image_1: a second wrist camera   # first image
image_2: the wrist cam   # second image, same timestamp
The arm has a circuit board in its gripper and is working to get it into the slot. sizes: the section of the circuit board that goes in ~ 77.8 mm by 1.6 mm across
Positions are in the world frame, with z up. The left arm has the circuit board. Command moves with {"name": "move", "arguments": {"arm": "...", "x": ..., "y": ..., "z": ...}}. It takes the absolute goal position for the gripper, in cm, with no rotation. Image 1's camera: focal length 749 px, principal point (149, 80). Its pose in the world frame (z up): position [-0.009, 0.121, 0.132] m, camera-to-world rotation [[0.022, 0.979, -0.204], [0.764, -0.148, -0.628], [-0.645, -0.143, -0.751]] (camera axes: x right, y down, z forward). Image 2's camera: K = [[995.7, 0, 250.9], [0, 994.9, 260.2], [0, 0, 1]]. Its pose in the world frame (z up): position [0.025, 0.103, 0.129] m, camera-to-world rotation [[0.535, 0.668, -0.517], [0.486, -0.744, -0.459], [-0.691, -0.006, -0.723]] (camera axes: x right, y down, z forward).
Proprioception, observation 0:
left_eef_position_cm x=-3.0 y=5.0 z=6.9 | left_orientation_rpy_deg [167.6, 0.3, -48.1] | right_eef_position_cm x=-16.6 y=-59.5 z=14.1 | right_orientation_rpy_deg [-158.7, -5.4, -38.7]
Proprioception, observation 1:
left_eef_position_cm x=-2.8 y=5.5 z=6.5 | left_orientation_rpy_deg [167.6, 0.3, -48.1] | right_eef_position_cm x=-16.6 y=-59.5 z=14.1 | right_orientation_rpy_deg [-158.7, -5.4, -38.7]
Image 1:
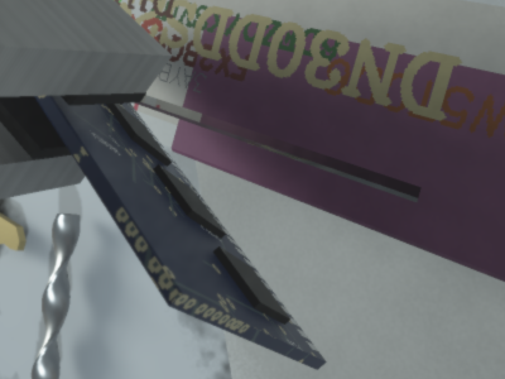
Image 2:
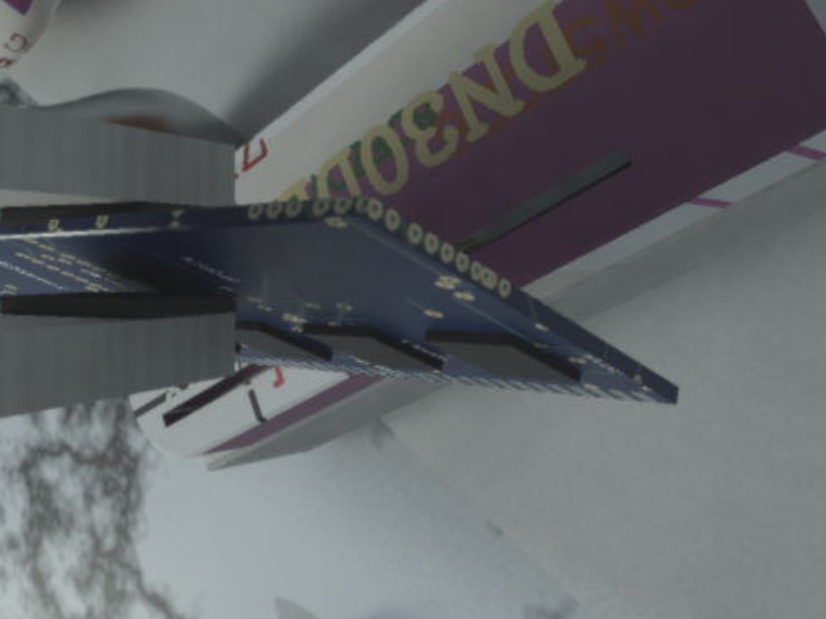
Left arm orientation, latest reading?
[167.6, 0.3, -48.1]
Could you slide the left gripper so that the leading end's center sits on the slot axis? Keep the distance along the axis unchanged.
{"name": "move", "arguments": {"arm": "left", "x": -3.5, "y": 5.6, "z": 6.5}}
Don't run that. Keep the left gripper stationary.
{"name": "move", "arguments": {"arm": "left", "x": -2.8, "y": 5.5, "z": 6.5}}
